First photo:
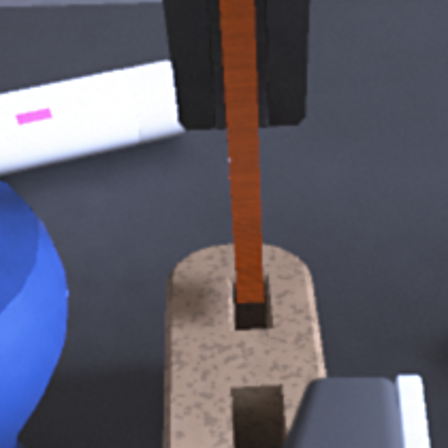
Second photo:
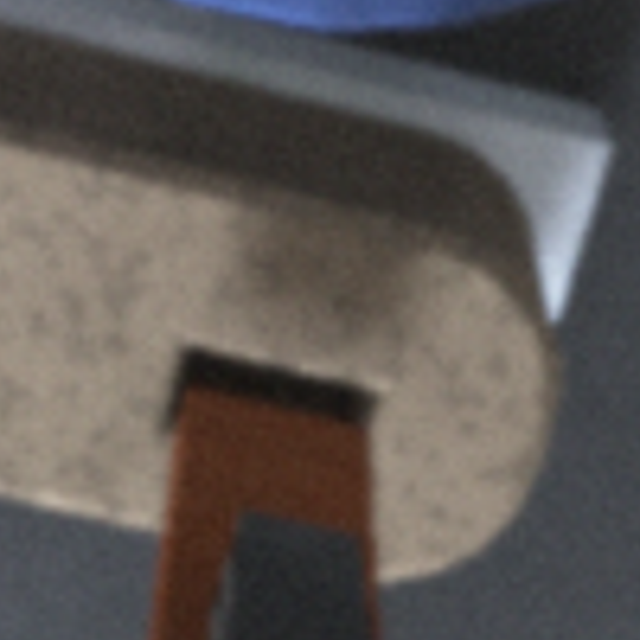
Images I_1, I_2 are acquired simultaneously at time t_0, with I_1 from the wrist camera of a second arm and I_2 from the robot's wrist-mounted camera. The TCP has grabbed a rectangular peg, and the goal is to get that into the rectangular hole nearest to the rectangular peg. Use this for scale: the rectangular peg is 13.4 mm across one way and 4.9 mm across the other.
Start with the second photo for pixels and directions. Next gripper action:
It's lined up and straight, so slide it straight in.
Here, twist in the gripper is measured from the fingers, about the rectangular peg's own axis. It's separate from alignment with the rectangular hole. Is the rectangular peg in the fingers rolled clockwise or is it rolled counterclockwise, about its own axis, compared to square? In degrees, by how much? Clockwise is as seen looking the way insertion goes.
0°
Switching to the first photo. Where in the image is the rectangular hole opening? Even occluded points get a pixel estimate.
(249, 302)
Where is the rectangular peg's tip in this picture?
(248, 279)
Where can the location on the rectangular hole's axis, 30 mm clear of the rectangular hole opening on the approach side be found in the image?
(243, 159)
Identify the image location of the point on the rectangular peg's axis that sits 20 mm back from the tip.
(244, 184)
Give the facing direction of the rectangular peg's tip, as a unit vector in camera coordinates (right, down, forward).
[0.02, 0.68, 0.74]
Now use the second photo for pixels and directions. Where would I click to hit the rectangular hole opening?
(273, 409)
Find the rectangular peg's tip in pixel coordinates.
(271, 438)
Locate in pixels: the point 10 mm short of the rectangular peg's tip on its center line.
(269, 498)
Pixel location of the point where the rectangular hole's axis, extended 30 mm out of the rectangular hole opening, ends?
(265, 600)
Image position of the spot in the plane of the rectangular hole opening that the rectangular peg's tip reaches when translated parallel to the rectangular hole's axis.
(273, 409)
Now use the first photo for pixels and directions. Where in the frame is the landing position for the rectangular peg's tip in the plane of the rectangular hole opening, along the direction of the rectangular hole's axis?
(249, 302)
